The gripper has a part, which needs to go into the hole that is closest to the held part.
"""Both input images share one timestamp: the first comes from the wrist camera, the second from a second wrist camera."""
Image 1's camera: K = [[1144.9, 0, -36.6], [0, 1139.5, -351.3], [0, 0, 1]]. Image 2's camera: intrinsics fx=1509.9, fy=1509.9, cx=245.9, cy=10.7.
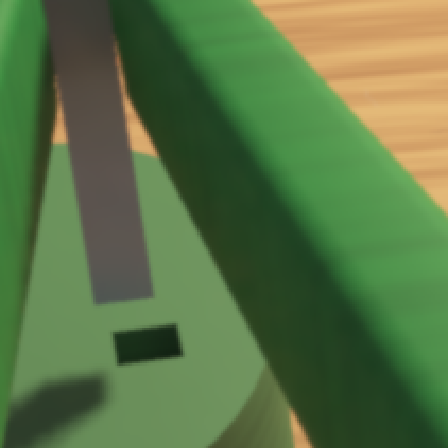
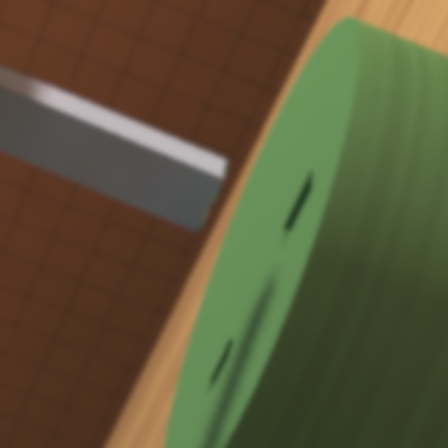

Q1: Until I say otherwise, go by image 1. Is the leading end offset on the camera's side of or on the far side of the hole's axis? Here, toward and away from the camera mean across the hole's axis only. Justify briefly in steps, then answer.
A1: Image 1: leading end at (122, 291), hole at (147, 344)
Image 2: leading end at (213, 196), hole at (296, 209)
Let g be the gap along the axis, d the offset away from image 1's camera, and s the offset to the right in image 1
s ≈ -1.9 mm
In image 1 it looks 5.9 mm out along the axis: 0.7 g + 0.71 d + 0.01 s = 5.9
In image 2 it looks 9.0 mm out along the axis: 0.98 g + 0.16 d - 0.08 s = 9.0
Solving: g = 9.1 mm, d = -0.7 mm
So: camera's side

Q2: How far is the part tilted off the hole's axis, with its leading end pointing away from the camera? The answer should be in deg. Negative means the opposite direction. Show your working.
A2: If it were straight, the part would be seen about 47° from end-on
It's seen about 49° from end-on
Its back end leans 49 - 47 = 2° away from the camera, so its leading end points towards the camera
So: -2

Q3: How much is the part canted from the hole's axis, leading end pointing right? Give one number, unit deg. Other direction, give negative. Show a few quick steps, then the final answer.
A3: Leading end at (122, 291)
30 mm back along its center line: (87, 75)
If it were straight, that would be at (86, 81)
The difference has a component of 2.3 px right
At about 8.48 px/mm, that's 2.3 / 8.48 = 0.3 mm
Its back end leans asin(0.3 / 30) = 1° that way, so its leading end points left
So: -1

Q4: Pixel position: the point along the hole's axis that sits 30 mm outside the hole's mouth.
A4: (112, 141)

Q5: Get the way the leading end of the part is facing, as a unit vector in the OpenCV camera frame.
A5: [0.17, 0.97, 0.20]

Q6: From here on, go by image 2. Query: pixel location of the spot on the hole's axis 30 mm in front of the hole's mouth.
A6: (43, 110)

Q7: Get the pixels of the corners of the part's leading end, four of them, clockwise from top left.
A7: (228, 161), (224, 178), (198, 232), (203, 214)

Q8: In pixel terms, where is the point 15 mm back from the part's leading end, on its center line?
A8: (87, 144)

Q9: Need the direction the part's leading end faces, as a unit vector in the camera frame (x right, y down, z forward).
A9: [0.92, 0.39, 0.07]

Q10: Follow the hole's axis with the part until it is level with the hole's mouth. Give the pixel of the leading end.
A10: (289, 226)

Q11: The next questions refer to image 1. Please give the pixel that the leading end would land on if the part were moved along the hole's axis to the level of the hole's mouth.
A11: (133, 351)

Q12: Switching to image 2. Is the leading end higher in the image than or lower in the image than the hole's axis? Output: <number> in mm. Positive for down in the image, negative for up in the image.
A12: 2.0

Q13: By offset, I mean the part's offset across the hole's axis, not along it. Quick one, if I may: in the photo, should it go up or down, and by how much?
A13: Up, 2.0 mm
